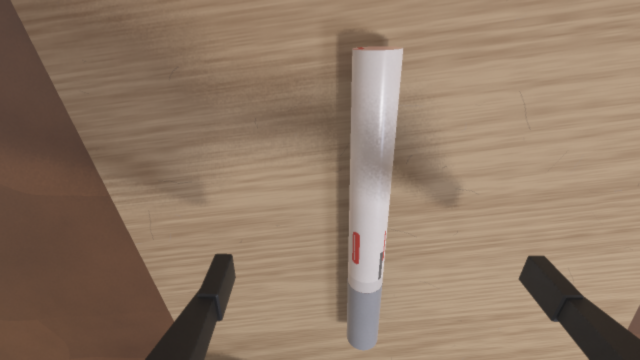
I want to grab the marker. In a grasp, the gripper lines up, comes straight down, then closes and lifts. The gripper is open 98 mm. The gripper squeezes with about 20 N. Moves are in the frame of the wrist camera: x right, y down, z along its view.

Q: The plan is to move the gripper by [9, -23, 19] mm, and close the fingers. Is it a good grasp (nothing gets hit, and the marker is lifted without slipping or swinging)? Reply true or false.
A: true

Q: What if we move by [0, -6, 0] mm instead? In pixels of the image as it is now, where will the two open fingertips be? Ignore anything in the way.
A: [234, 246] and [522, 248]

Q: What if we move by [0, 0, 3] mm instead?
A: [237, 263] and [516, 264]

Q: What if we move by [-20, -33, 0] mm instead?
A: [176, 166] and [464, 169]

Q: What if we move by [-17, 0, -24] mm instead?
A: [145, 291] and [518, 292]

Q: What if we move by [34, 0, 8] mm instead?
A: [333, 259] and [597, 260]
